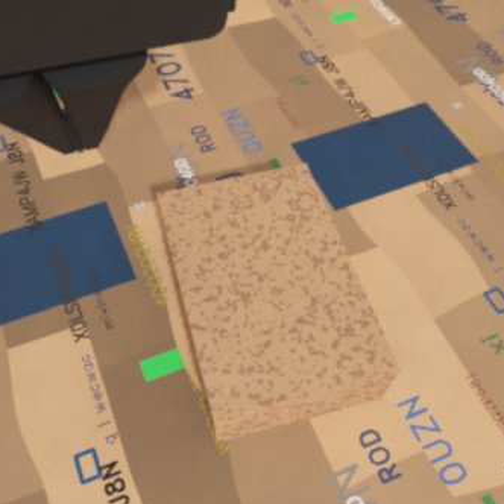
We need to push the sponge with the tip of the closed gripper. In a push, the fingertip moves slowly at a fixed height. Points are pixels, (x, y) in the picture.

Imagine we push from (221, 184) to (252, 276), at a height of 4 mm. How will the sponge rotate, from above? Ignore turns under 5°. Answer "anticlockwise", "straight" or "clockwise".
straight
